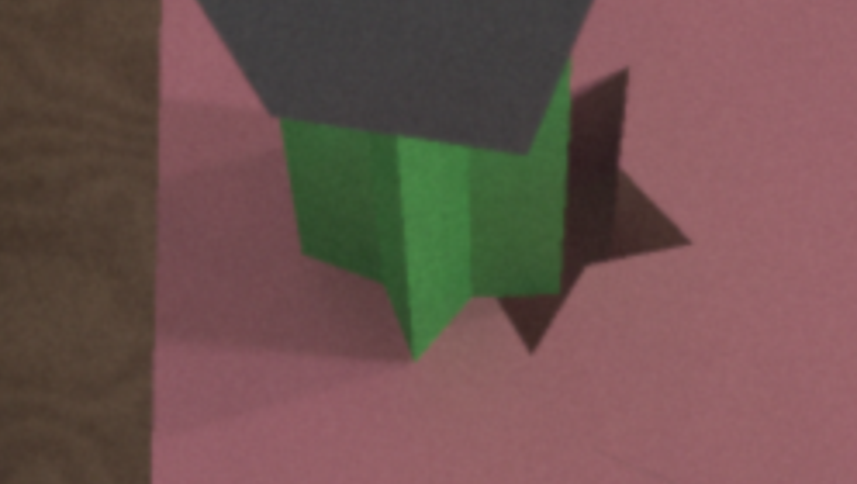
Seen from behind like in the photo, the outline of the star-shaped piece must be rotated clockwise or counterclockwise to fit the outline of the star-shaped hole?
counterclockwise
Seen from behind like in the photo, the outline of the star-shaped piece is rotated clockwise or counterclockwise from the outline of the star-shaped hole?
clockwise
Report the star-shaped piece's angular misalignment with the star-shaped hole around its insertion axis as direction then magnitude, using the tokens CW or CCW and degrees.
CW 9
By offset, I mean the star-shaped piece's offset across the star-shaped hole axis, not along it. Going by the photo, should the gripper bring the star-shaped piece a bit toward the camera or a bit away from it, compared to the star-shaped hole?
A bit away from the camera, 2.7 mm.
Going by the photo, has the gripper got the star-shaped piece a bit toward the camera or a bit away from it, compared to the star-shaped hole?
A bit toward the camera, 2.7 mm.
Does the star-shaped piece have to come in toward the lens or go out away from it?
out
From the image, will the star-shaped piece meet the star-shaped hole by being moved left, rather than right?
No
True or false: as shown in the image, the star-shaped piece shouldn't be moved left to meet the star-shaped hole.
True
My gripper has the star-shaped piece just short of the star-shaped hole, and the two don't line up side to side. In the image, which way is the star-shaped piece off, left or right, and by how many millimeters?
Left, 5.4 mm
